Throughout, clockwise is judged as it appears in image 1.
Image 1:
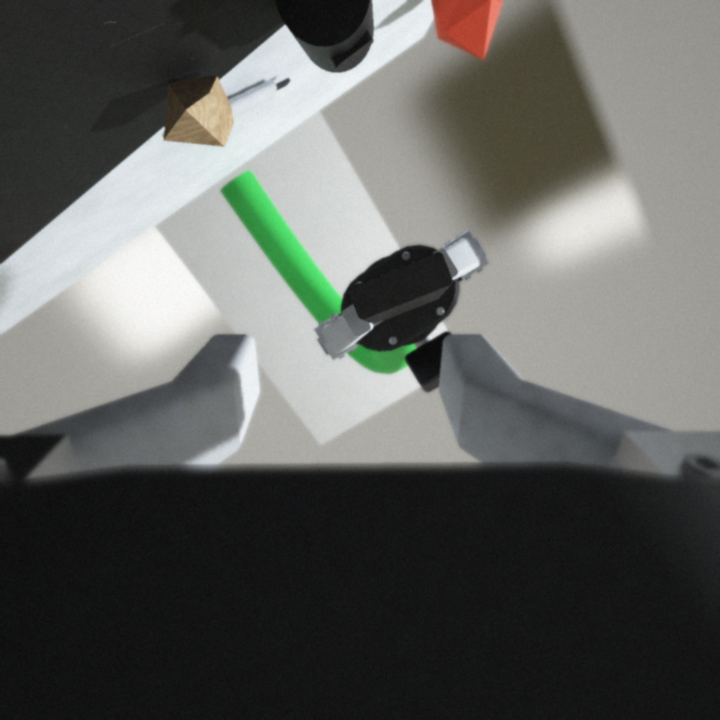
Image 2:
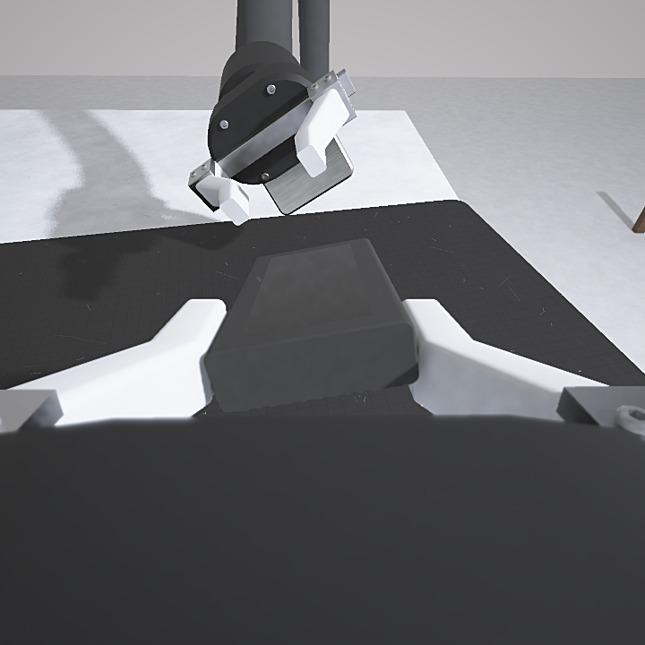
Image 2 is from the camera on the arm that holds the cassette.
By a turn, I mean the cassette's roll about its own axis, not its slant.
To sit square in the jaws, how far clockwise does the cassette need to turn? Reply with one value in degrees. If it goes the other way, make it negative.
-11
